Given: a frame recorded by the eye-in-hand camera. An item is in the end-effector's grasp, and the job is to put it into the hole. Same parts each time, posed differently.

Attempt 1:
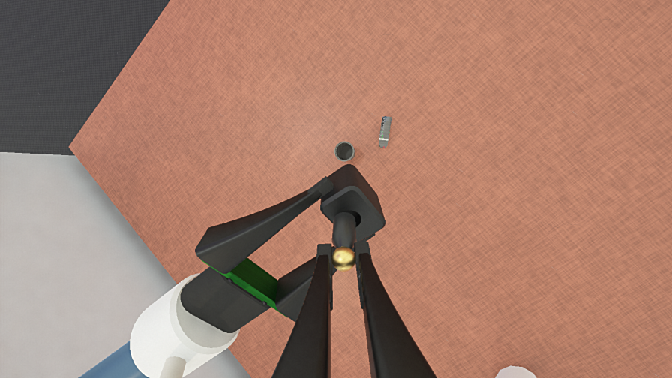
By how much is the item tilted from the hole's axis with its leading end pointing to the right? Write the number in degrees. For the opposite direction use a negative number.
3

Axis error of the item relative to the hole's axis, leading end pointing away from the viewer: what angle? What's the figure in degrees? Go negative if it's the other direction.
-1

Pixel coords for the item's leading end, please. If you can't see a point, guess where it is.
(344, 220)

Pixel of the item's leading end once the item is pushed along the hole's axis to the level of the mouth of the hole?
(344, 218)

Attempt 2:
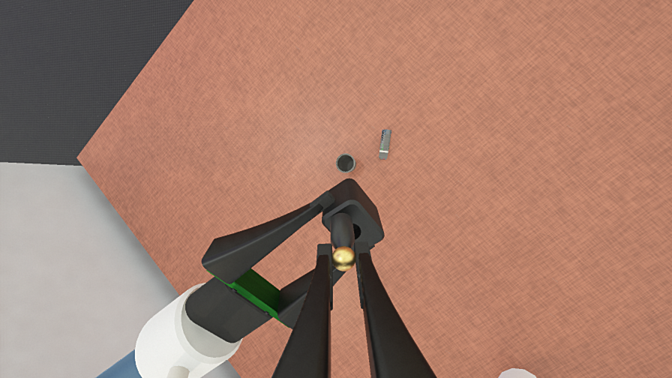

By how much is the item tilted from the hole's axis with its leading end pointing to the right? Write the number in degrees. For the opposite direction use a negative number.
-1

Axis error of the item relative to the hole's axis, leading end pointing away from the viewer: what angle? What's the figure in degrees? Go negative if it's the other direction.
-2

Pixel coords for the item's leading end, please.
(341, 221)

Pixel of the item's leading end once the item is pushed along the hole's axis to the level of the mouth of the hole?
(341, 218)

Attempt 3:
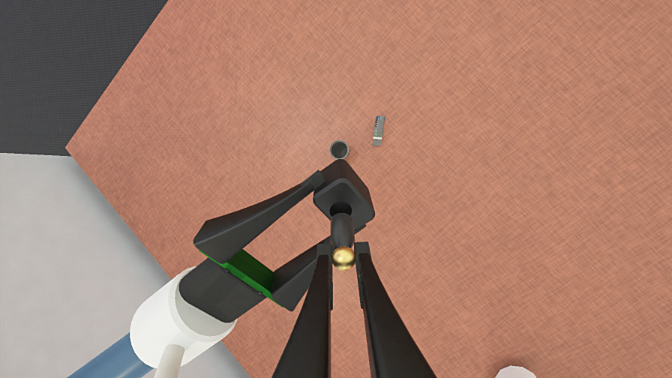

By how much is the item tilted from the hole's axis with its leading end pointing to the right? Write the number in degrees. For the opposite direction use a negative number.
0

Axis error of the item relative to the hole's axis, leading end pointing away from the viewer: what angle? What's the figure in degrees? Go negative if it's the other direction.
0

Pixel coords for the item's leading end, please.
(341, 221)

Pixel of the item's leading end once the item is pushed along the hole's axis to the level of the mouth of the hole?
(340, 211)

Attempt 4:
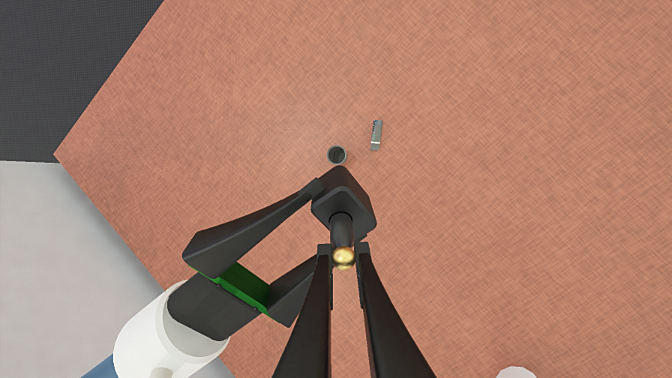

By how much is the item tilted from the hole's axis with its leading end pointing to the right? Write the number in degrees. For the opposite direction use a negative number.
0

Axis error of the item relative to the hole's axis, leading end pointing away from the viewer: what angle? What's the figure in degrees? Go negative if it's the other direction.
0

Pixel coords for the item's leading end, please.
(340, 221)

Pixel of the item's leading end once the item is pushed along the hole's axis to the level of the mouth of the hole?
(340, 221)

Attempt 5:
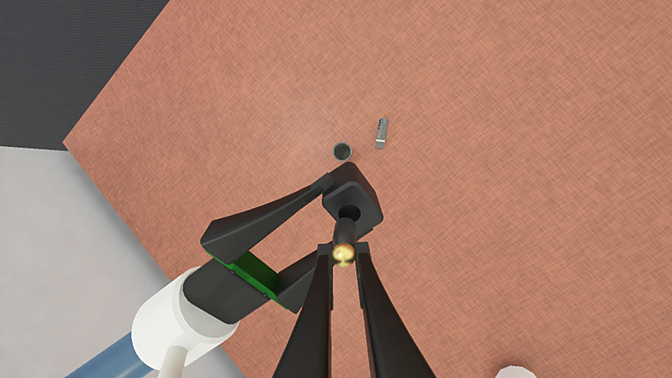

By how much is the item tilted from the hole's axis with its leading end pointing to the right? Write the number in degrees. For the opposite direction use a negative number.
4

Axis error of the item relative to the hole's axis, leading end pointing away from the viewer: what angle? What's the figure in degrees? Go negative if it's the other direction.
12

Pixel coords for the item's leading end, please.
(345, 226)

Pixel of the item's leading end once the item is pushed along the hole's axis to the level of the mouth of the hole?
(344, 217)
